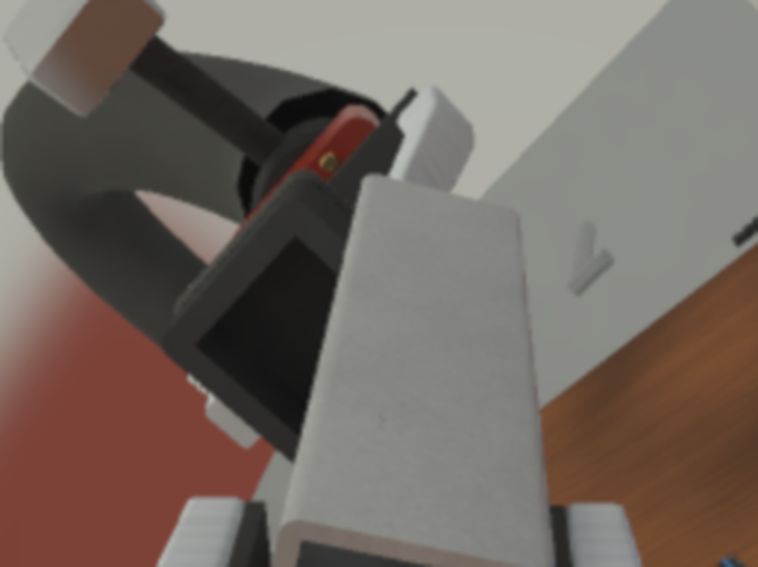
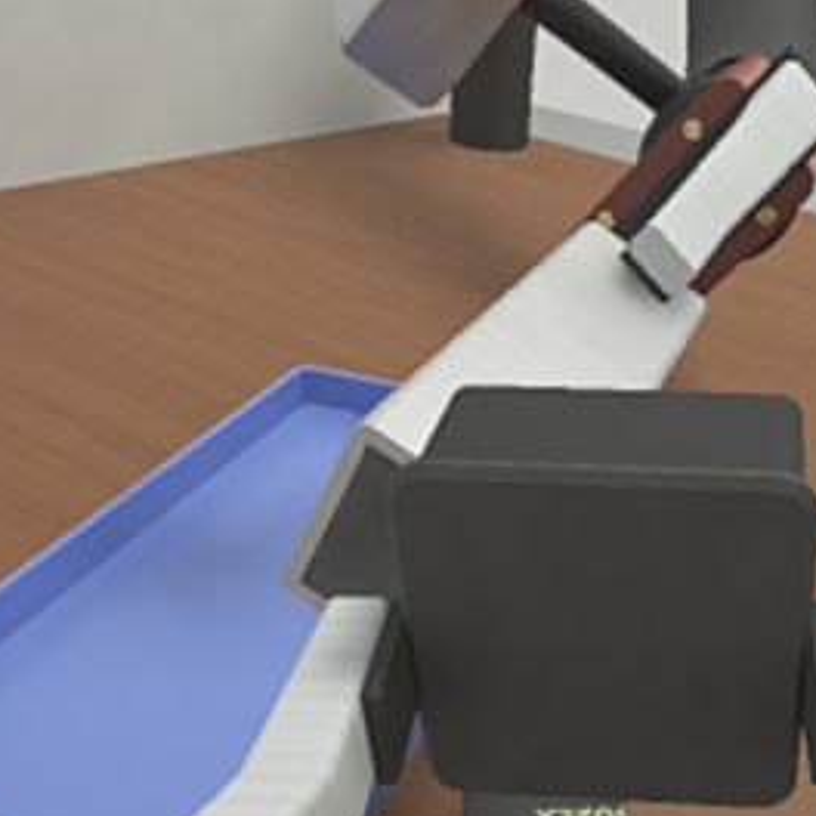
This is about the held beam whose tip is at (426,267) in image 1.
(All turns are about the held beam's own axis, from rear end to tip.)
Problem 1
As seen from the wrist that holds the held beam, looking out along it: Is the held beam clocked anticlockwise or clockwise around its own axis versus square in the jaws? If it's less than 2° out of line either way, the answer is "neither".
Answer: clockwise

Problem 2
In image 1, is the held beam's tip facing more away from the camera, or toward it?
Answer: away
